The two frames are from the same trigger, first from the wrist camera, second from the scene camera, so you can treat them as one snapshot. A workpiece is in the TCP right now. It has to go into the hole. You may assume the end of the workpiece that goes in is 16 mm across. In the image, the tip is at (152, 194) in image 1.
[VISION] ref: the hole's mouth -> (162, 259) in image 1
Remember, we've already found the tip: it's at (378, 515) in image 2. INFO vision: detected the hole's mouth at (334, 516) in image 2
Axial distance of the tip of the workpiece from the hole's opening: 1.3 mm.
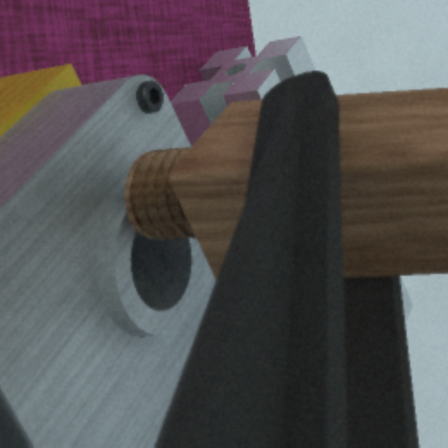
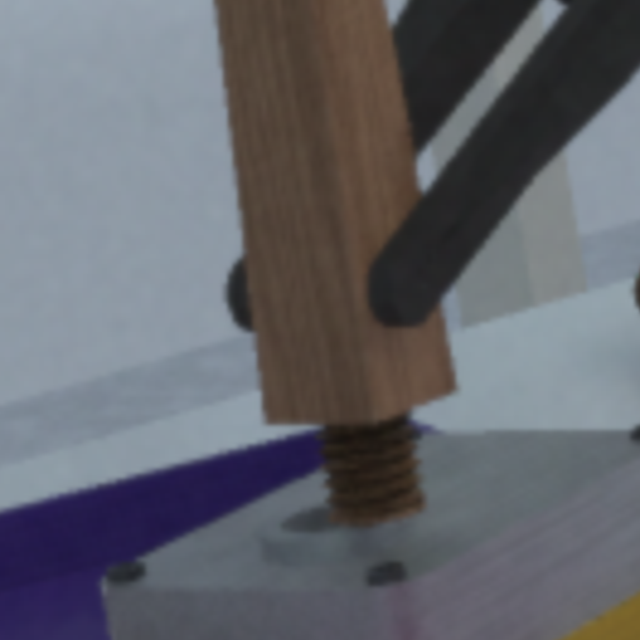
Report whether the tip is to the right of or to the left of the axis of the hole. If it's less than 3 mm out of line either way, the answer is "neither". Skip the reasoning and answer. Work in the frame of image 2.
right

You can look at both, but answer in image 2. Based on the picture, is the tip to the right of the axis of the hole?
yes

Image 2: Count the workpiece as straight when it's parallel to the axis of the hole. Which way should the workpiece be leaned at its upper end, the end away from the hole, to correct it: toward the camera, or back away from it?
Toward the camera

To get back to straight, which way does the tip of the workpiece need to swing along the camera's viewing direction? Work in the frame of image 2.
Away from the camera

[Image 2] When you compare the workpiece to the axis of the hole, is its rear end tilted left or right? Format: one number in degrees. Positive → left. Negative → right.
-1

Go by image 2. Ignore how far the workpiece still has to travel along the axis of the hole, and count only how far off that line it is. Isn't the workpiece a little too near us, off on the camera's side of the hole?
Yes

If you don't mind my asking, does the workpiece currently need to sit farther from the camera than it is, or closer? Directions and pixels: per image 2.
farther
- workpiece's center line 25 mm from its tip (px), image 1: (265, 187)
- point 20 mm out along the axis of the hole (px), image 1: (254, 252)
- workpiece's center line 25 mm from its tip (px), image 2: (354, 357)
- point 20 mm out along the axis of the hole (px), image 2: (312, 393)
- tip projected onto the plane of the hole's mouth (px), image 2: (379, 522)
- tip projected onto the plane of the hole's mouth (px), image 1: (146, 195)

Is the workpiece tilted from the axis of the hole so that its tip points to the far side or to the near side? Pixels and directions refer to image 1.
far side
